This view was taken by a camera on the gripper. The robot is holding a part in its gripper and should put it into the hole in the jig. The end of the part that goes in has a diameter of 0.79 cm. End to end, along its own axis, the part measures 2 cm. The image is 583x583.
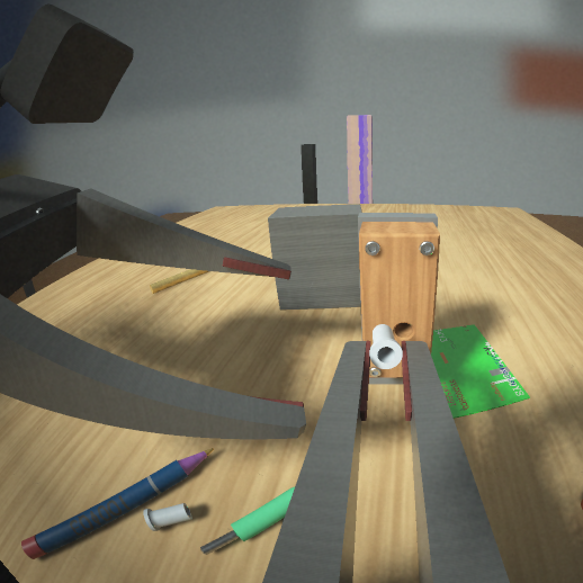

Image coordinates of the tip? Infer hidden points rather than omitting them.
(382, 333)

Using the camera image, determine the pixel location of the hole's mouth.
(403, 331)

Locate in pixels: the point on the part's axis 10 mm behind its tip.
(384, 343)

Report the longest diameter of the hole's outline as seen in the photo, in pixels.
18

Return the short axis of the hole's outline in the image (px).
15

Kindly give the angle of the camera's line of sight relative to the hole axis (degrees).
34

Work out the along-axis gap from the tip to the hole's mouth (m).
0.0176

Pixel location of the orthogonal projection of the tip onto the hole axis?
(406, 355)

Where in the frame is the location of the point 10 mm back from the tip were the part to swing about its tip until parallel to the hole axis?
(382, 349)

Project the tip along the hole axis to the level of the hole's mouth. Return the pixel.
(382, 310)

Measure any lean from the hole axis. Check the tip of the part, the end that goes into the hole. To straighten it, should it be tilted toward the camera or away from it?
Toward the camera

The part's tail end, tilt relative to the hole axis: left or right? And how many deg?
5° right

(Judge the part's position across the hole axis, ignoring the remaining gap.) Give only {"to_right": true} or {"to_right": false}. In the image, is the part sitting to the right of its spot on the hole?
{"to_right": false}

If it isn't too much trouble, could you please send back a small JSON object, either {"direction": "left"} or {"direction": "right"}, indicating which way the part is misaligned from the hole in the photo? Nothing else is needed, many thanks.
{"direction": "left"}

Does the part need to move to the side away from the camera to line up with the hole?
Yes

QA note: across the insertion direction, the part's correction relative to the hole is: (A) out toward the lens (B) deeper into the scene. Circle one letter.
B
